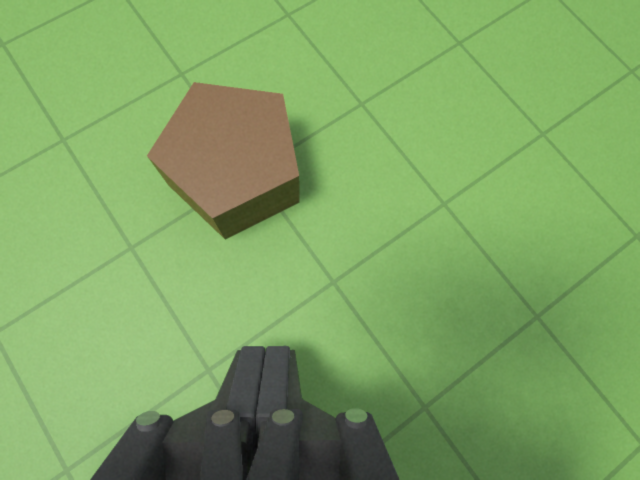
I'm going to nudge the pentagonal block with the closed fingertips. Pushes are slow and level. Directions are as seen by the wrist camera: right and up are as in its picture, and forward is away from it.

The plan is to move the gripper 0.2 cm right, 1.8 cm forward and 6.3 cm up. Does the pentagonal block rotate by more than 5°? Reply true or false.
true

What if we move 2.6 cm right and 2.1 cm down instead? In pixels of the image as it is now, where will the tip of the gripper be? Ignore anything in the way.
(359, 443)
